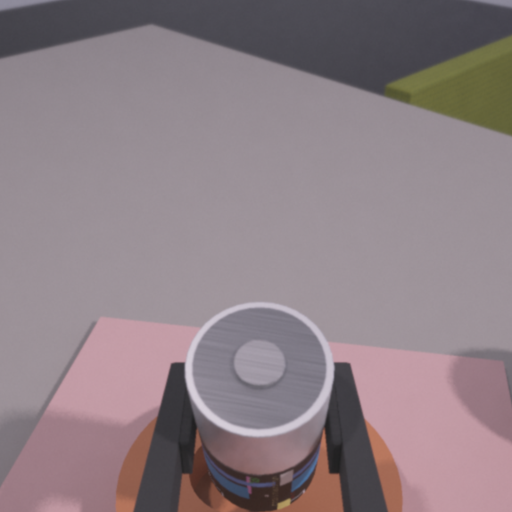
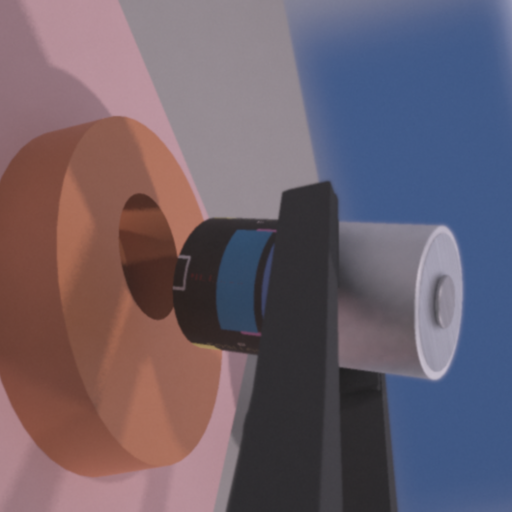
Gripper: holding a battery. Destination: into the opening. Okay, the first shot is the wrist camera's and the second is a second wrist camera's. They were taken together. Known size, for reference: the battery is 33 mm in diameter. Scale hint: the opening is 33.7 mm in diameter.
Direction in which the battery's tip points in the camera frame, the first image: [0.01, 0.56, 0.83]
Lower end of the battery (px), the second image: (213, 281)
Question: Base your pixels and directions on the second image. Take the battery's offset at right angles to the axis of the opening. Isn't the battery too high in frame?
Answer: No
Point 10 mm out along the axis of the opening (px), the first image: (240, 448)
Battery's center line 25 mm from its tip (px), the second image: (298, 288)
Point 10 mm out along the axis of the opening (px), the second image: (186, 247)
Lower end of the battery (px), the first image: (262, 455)
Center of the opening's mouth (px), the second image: (151, 255)
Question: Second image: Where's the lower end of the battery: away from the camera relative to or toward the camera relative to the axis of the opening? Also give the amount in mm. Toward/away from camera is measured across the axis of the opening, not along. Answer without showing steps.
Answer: 1 mm toward
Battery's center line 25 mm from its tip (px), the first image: (261, 424)
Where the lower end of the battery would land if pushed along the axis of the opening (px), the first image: (261, 488)
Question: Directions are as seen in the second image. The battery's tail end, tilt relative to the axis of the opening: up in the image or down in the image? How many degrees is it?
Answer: 13° down
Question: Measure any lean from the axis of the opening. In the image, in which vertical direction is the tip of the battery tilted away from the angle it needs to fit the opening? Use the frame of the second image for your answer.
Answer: Up
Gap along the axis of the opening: 16 mm
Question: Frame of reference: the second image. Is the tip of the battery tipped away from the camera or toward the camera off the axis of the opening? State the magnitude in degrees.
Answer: 16° away
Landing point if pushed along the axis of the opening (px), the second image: (155, 293)
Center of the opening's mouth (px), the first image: (241, 469)
